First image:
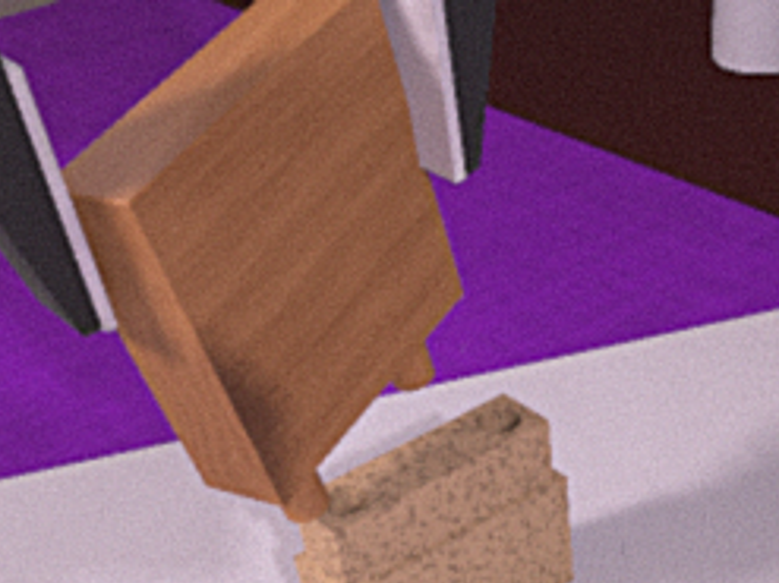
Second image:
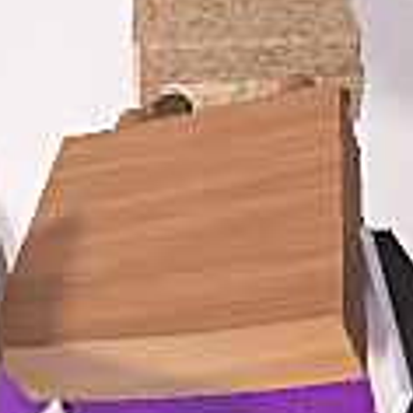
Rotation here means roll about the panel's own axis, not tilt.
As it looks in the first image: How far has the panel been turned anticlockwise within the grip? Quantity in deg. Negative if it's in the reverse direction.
20
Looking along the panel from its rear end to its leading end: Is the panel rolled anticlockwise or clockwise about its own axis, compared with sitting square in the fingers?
Anticlockwise
